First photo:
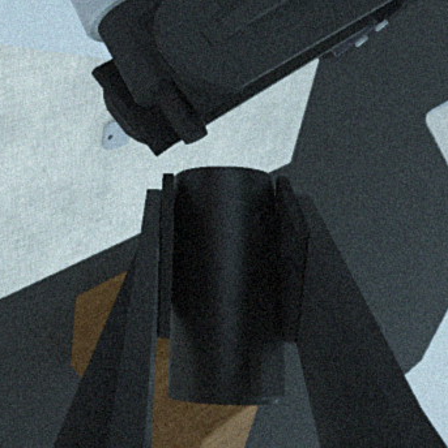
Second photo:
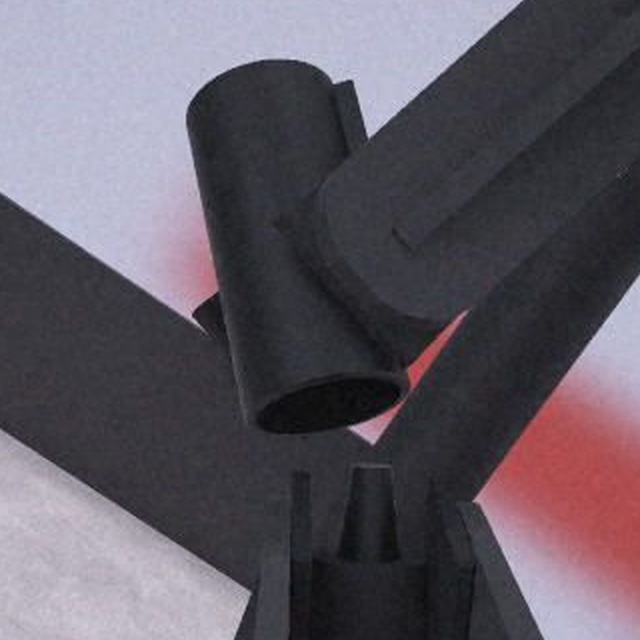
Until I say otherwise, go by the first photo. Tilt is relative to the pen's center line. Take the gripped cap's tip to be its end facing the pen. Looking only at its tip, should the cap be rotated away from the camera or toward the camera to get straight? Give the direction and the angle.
Toward the camera, 5.5°
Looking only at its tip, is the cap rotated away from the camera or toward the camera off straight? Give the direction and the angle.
Away from the camera, 5.5°
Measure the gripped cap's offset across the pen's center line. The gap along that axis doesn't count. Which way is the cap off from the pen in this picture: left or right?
right
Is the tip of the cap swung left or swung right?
It's swung right.
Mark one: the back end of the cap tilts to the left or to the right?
left
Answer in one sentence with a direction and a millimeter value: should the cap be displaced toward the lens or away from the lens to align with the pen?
It should be displaced 8.7 mm toward the lens.
